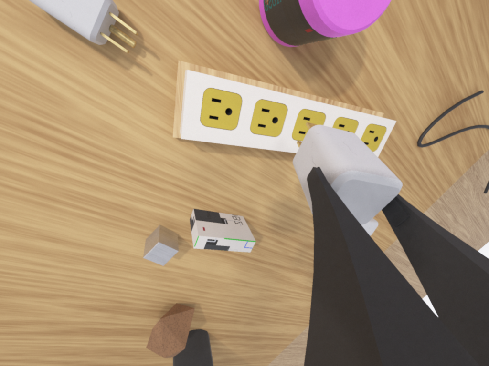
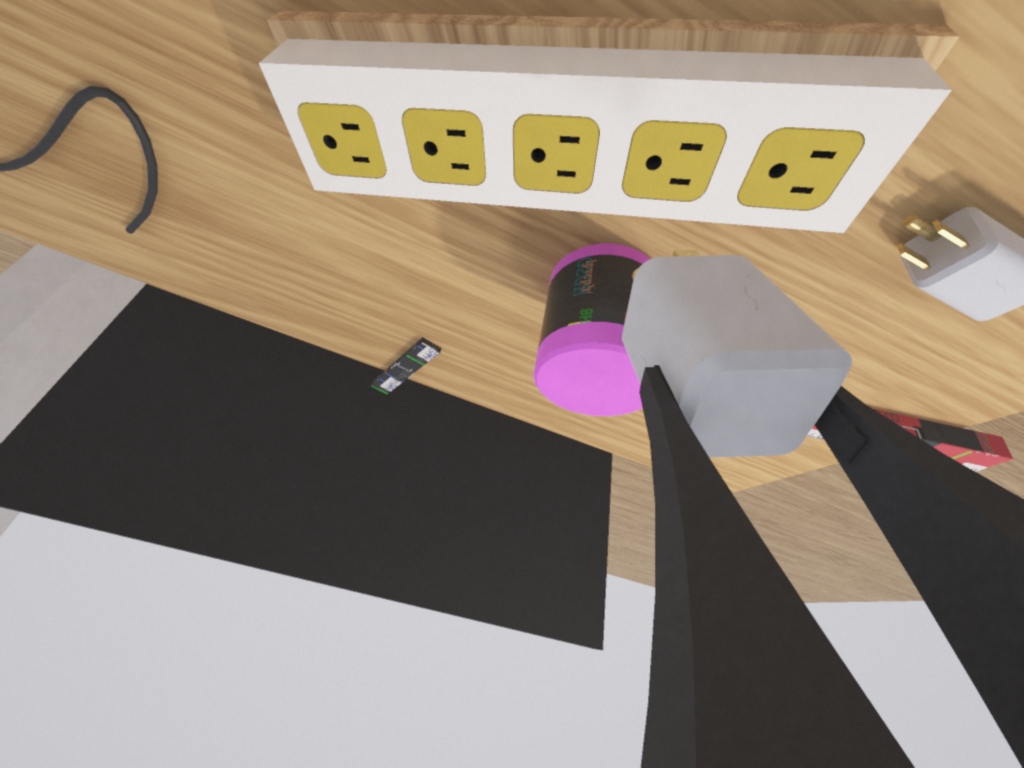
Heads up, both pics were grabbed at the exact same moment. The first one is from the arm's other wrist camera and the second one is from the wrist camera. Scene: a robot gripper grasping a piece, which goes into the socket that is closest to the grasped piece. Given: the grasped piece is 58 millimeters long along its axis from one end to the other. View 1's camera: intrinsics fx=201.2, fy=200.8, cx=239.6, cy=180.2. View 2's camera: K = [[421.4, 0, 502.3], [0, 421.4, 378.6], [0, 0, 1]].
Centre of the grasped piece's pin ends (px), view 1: (313, 135)
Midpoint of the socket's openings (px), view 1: (269, 119)
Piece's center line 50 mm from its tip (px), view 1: (348, 191)
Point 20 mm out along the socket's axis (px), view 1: (280, 124)
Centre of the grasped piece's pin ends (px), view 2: (660, 273)
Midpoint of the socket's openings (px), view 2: (670, 163)
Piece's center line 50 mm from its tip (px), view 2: (737, 388)
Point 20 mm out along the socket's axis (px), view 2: (672, 196)
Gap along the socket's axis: 56.2 mm
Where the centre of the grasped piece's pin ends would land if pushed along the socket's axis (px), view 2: (657, 166)
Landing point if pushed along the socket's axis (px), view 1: (273, 118)

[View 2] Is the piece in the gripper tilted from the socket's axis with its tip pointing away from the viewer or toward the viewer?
Away

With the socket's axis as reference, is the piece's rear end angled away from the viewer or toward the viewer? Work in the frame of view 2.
Toward

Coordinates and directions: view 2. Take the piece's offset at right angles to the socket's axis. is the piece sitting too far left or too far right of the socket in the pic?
too far left

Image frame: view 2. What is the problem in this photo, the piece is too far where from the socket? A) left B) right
A

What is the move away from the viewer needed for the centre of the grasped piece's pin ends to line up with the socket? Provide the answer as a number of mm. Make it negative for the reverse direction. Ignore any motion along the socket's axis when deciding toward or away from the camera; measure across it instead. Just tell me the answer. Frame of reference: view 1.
-3.8

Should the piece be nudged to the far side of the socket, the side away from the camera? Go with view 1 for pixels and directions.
No
